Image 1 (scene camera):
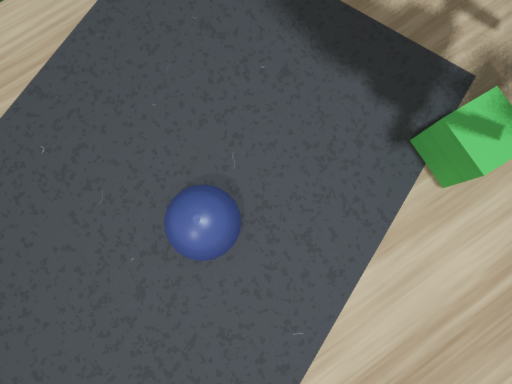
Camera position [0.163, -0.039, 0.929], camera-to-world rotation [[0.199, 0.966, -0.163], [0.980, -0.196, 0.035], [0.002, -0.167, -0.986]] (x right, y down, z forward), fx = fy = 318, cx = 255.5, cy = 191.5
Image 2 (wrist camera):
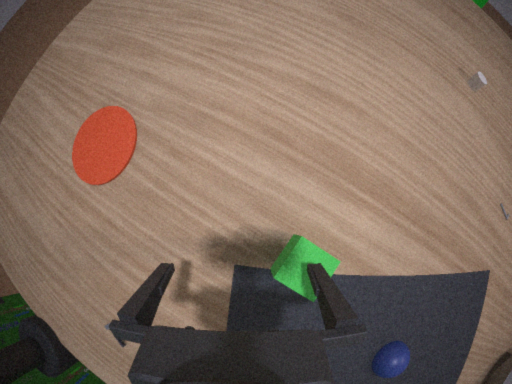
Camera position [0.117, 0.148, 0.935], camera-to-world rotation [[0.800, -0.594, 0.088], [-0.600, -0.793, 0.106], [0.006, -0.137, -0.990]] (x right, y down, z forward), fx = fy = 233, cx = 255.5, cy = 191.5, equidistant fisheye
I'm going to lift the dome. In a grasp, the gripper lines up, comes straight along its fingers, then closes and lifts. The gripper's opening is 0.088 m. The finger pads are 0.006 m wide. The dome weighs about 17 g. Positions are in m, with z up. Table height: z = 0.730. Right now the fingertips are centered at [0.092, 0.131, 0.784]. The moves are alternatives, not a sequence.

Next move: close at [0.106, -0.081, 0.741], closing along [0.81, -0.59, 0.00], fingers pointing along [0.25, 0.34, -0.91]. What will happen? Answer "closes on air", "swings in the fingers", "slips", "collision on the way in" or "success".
closes on air

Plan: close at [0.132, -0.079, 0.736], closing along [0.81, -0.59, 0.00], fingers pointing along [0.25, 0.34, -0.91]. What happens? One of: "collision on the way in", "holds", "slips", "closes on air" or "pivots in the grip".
slips

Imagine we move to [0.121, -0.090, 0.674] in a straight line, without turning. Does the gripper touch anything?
Yes.

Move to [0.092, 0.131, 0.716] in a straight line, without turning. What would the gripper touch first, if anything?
The plastic cube
